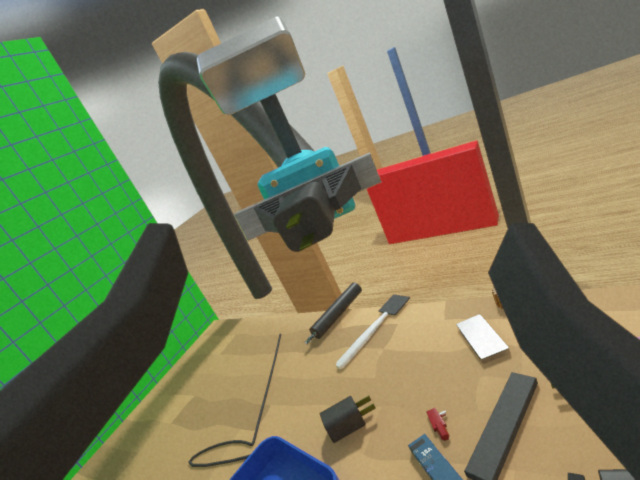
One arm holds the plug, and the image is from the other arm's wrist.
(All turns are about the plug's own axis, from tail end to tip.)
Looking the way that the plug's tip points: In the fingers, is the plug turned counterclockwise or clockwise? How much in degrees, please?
Clockwise, 6.0°

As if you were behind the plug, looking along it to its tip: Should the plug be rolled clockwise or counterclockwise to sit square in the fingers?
Counterclockwise
